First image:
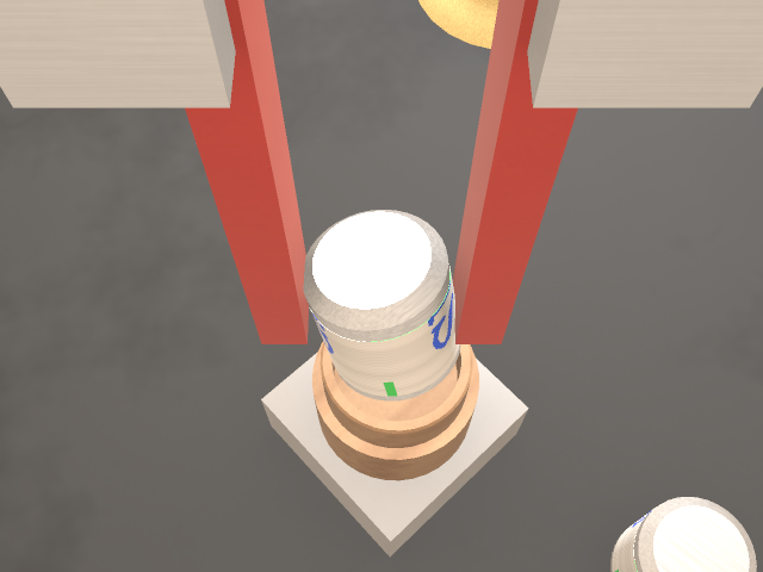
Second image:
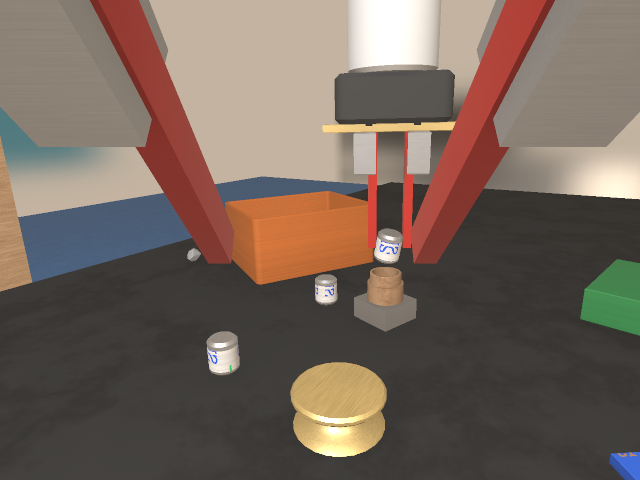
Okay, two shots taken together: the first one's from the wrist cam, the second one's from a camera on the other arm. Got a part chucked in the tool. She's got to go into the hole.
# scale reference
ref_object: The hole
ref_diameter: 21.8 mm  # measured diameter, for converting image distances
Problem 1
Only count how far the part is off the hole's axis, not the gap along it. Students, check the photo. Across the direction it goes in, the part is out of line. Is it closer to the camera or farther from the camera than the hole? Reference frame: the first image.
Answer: Closer
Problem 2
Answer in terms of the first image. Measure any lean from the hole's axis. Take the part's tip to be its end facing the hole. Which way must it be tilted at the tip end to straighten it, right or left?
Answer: left
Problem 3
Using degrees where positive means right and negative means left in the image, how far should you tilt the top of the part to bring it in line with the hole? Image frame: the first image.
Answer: 10°
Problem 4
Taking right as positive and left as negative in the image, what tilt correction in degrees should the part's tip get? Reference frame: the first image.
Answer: -10°
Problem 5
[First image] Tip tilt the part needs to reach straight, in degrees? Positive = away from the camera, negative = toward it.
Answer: +8°
